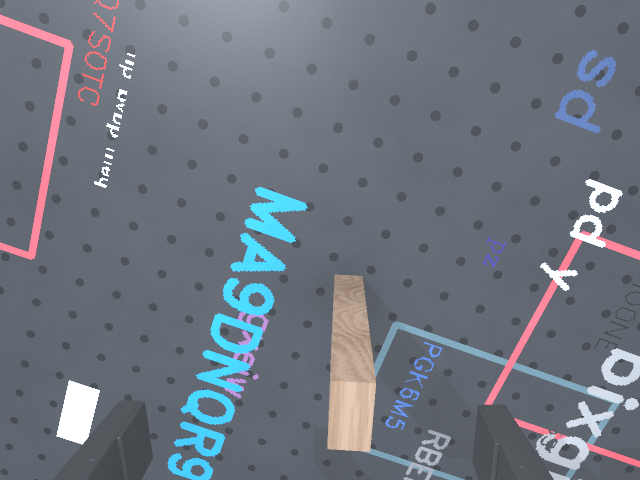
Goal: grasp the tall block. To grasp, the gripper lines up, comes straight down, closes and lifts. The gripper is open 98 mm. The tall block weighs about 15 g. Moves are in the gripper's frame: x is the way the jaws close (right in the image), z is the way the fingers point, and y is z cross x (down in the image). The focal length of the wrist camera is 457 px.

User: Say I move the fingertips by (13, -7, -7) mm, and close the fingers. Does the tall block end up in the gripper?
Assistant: No.
